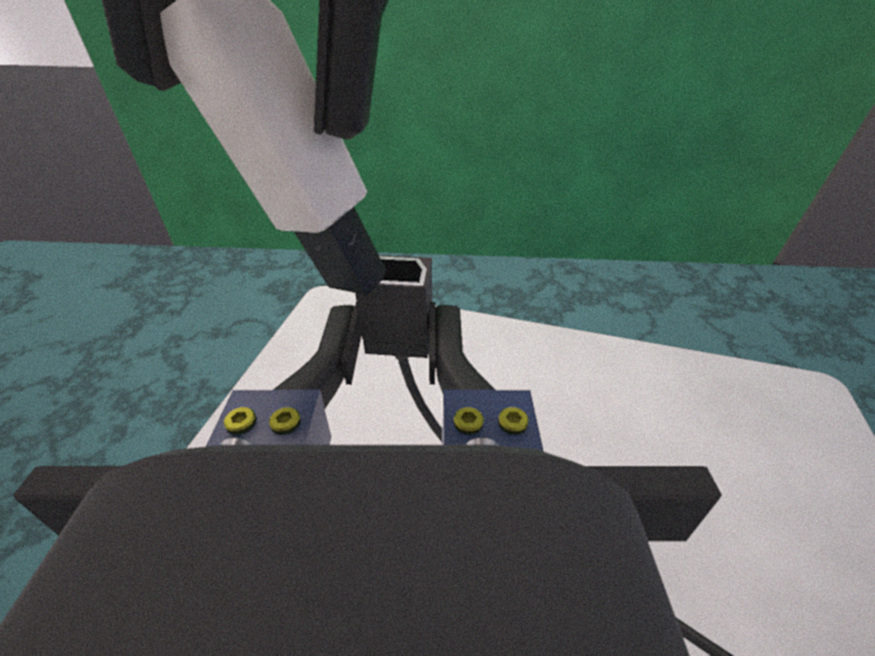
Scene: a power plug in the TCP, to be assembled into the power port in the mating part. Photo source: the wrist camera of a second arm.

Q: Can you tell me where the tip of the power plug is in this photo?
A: [360, 280]
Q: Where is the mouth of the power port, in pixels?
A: [394, 270]
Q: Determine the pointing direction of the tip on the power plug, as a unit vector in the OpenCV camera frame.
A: [0.33, 0.72, 0.61]
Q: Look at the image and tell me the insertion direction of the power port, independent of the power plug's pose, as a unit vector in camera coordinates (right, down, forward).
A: [0.00, 0.74, 0.67]
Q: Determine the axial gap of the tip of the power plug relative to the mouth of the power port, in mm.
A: 2.7
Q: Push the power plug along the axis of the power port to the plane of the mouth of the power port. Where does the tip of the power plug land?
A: [361, 289]
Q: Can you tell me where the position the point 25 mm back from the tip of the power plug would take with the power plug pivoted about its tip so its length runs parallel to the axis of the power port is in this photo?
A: [344, 172]
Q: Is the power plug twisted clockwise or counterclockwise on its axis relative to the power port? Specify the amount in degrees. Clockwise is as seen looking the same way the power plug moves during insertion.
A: 30 deg clockwise
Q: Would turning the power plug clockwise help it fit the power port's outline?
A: No.
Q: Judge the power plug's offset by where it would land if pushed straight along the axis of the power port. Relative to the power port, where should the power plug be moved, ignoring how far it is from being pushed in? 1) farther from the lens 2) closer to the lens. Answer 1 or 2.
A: 1
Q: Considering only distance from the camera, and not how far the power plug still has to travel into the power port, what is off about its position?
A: It is too close to the camera
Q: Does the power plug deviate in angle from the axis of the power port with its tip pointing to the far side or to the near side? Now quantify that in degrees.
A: 5 deg to the near side
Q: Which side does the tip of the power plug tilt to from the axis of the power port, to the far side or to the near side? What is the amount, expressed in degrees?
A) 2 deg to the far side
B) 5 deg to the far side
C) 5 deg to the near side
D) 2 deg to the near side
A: C
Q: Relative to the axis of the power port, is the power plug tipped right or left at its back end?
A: left
